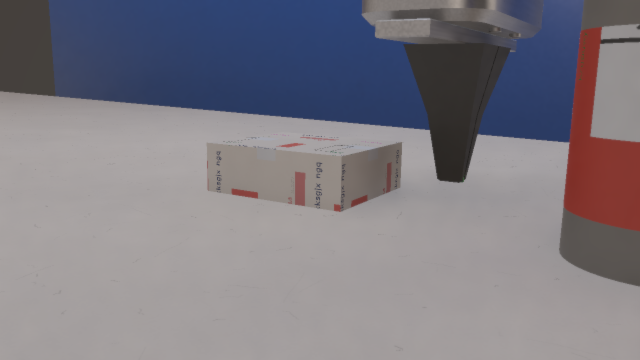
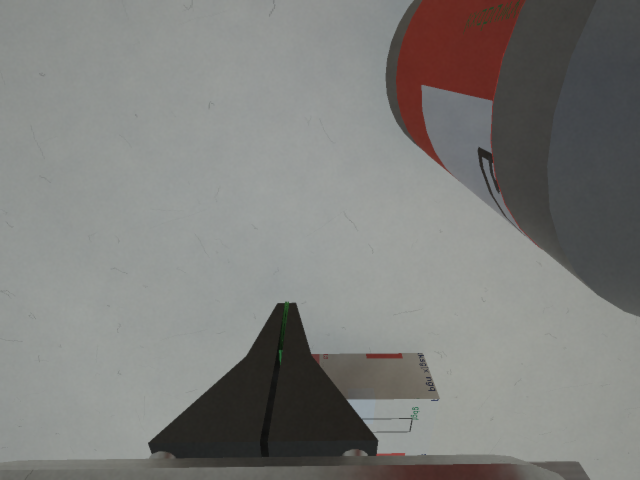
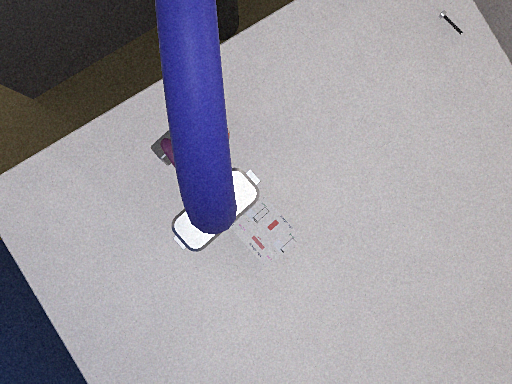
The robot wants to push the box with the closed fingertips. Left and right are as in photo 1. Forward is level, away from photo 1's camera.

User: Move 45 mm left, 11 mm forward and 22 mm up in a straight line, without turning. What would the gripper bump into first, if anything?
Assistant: The box
